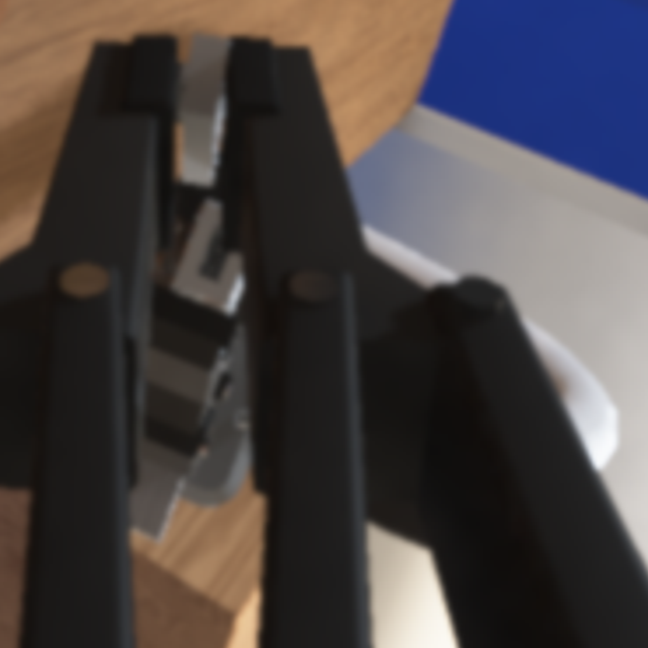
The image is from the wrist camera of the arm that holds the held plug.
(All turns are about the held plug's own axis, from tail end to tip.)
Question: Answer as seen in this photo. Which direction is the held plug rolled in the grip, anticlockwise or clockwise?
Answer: Clockwise
